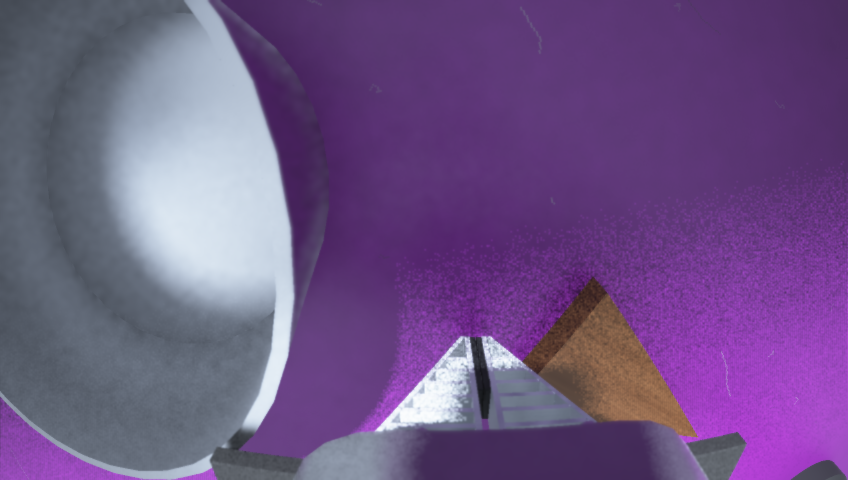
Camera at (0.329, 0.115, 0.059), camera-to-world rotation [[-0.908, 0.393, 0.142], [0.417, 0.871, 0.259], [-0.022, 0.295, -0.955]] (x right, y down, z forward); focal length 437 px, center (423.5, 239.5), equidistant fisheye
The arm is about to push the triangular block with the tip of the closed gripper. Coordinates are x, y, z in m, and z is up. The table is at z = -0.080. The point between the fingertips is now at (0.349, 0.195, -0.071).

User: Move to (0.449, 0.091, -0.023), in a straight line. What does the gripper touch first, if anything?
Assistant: The pan

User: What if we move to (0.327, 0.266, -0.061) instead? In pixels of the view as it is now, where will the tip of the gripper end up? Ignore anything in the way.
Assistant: (587, 470)

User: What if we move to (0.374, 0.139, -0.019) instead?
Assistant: (282, 313)

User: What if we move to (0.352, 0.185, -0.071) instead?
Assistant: (453, 331)
